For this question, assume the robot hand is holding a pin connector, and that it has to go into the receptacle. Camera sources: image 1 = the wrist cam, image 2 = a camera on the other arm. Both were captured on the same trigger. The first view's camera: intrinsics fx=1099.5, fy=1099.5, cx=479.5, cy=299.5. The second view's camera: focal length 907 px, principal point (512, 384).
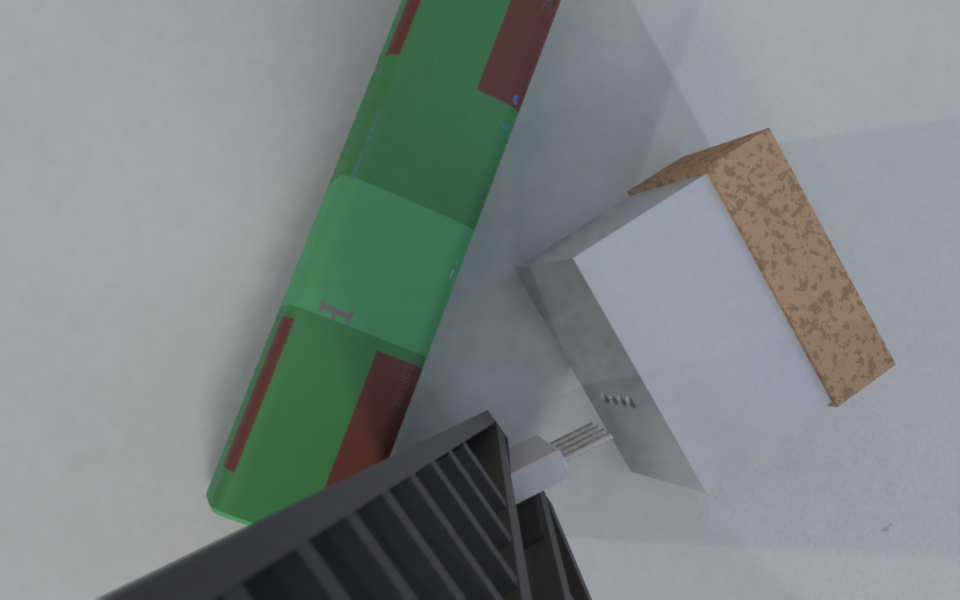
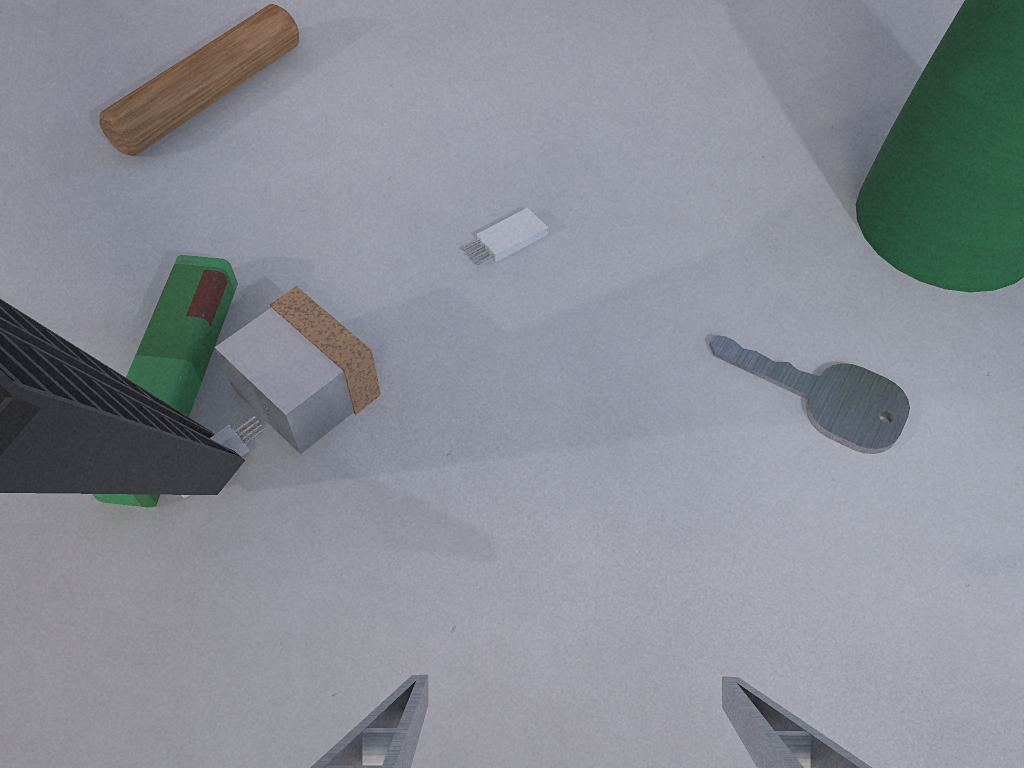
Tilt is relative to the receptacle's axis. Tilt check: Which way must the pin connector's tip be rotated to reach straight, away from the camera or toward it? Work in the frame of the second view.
The tip must be rotated 9° away from the camera.
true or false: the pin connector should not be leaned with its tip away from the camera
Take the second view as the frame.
false
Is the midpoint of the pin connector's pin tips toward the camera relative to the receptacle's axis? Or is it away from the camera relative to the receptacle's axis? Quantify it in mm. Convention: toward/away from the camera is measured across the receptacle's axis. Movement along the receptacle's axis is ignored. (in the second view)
toward, 1.2 mm
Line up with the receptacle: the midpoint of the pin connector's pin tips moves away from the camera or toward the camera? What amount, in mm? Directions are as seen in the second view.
away, 1.2 mm
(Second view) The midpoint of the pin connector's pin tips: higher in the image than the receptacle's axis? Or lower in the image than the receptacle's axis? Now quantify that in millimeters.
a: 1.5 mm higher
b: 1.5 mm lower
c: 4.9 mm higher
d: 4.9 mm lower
b
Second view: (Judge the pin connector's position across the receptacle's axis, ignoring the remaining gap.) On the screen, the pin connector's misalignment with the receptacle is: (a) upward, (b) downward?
(b) downward
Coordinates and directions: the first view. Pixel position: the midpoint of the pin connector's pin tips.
(601, 430)
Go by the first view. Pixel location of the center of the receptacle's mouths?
(617, 400)
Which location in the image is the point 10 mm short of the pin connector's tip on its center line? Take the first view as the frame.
(529, 466)
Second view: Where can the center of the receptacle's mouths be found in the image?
(266, 410)
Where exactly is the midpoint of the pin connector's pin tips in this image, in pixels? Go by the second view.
(259, 422)
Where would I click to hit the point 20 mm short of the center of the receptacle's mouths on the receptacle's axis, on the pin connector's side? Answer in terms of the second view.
(206, 455)
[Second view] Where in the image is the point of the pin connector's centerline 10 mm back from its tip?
(229, 445)
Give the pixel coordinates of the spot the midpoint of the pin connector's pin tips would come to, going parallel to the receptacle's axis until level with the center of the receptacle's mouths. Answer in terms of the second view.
(270, 414)
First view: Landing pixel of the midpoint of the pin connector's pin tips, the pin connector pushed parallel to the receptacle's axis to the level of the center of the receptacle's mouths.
(625, 413)
